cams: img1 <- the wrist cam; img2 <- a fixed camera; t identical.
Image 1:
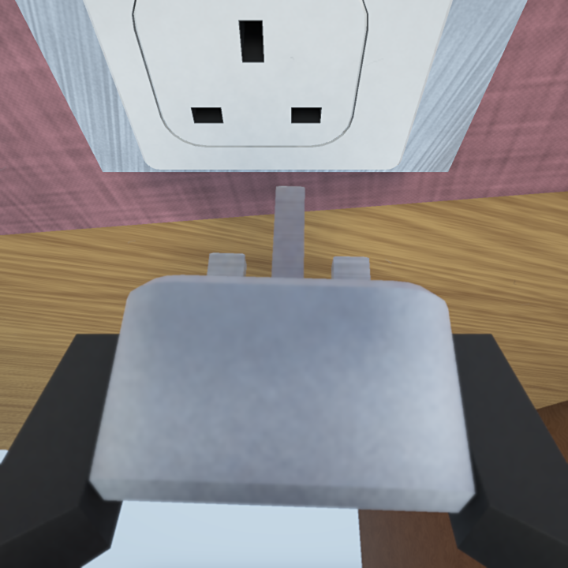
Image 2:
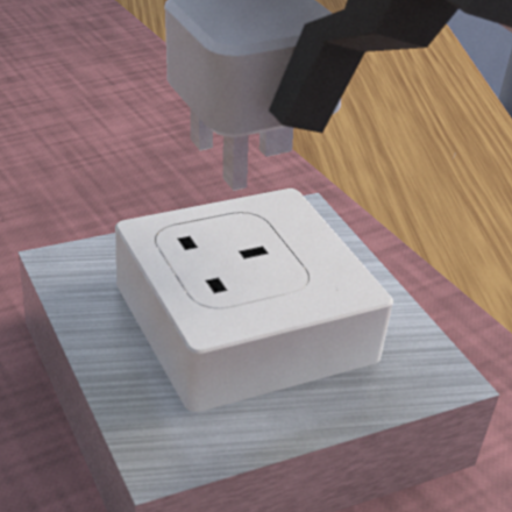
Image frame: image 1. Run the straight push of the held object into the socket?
No. Swing the held object's back end 2 deg to the near side, pivoting on its leading end. Shift the held object 7.0 mm left. Then push it straight in.
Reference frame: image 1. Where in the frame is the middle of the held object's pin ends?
(289, 230)
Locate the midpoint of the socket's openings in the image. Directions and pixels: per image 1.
(254, 77)
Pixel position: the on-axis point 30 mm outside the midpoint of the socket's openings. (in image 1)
(248, 191)
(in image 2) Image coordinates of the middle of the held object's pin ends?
(250, 157)
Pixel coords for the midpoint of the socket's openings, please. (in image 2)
(230, 257)
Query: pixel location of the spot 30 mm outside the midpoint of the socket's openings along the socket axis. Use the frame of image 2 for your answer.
(237, 170)
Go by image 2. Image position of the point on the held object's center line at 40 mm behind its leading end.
(254, 9)
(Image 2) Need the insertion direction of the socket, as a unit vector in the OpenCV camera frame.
[-0.07, 0.75, 0.66]
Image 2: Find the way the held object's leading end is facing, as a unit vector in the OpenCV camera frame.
[-0.02, 0.76, 0.66]
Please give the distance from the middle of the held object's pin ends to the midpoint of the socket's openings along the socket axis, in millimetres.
38.1 mm
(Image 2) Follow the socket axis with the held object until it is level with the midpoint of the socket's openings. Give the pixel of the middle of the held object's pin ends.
(240, 270)
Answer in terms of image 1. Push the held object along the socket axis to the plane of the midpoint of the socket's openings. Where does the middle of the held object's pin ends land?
(288, 77)
